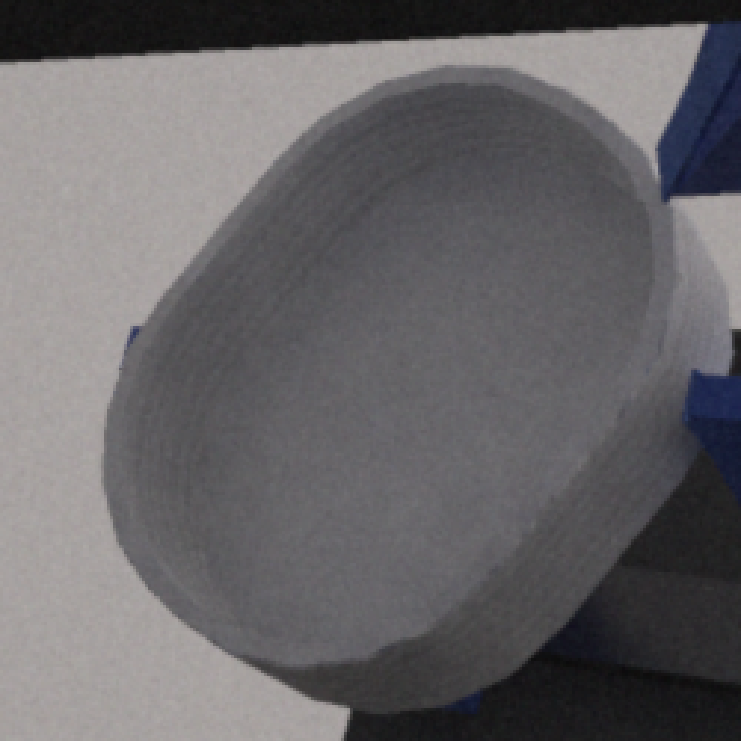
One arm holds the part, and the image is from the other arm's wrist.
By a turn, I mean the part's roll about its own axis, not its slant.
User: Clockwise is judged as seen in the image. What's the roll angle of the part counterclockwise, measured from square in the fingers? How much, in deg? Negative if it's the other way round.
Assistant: -29

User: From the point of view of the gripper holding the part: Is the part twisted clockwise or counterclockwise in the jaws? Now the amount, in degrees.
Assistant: 29° counterclockwise

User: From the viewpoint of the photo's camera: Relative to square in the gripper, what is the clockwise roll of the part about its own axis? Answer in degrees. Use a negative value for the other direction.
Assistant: +29

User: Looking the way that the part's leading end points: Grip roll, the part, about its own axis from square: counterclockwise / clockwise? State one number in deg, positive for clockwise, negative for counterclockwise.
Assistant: -29
